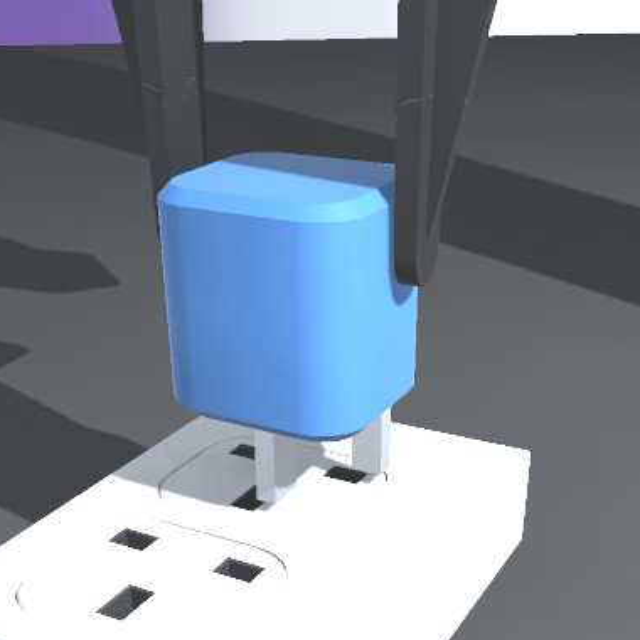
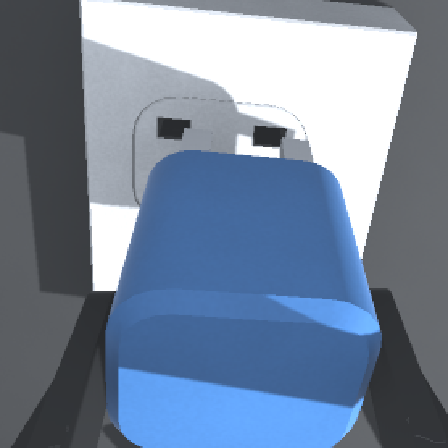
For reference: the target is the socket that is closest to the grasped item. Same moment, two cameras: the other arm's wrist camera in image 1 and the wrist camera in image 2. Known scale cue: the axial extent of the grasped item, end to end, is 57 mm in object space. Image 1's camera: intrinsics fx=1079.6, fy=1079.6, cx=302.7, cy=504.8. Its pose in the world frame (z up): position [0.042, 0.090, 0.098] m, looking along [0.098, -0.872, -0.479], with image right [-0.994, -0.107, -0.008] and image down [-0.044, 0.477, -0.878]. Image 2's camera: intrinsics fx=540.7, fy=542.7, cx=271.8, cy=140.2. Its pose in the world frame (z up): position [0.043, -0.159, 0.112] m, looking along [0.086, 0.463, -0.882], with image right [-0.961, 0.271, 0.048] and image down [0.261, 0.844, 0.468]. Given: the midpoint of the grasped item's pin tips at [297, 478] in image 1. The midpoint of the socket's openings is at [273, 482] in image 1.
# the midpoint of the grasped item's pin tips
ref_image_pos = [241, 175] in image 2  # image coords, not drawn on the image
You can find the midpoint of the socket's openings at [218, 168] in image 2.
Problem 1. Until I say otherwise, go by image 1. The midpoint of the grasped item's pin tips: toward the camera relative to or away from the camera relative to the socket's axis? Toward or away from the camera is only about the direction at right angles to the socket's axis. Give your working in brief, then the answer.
Image 1: tip at [297, 478], socket at [273, 482]
Image 2: tip at [241, 175], socket at [218, 168]
Let g be the gap along the axis, d the offset away from image 1's camera, and s the offset to the right in image 1
s ≈ 4.7 mm
In image 1 it looks 0.7 mm out along the axis: 0.89 g + 0.46 d - 0.01 s = 0.7
In image 2 it looks 1.4 mm out along the axis: 0.51 g - 0.75 d - 0.42 s = 1.4
Solving: g = 2.3 mm, d = -2.9 mm
=> toward
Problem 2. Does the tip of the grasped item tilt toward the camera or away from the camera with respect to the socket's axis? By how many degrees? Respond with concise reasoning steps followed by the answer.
If it were straight, the grasped item would be seen about 63° from end-on
It's seen about 62° from end-on
Its rear end leans 63 - 62 = 1° toward the camera, so its tip points away from the camera
=> away, 1°
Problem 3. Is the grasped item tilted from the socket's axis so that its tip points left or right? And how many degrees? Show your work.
Tip at [297, 478]
50 mm back along its center line: [291, 219]
If it were straight, that would be at [294, 217]
The difference has a component of 3.4 px left
At about 5.87 px/mm, that's 3.4 / 5.87 = 0.6 mm
Its rear end leans asin(0.6 / 50) = 1° that way, so its tip points right
=> right, 1°
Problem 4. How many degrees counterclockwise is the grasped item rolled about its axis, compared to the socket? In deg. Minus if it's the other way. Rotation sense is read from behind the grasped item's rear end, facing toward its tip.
-1
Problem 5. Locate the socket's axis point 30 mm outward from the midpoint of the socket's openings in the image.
[269, 336]
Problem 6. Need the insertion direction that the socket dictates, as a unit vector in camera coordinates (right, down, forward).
[0.01, 0.88, 0.48]
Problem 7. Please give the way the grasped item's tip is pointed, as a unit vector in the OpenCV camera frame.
[0.02, 0.87, 0.50]
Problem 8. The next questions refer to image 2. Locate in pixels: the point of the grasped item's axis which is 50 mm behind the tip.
[240, 351]
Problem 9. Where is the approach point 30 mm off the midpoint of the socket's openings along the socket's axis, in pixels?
[212, 249]
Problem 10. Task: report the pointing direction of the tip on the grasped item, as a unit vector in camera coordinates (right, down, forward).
[-0.05, -0.49, 0.87]
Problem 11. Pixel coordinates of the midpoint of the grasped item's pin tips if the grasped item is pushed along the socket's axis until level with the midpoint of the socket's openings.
[241, 170]
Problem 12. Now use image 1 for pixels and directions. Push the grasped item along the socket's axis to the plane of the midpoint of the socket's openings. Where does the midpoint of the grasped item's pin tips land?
[297, 488]
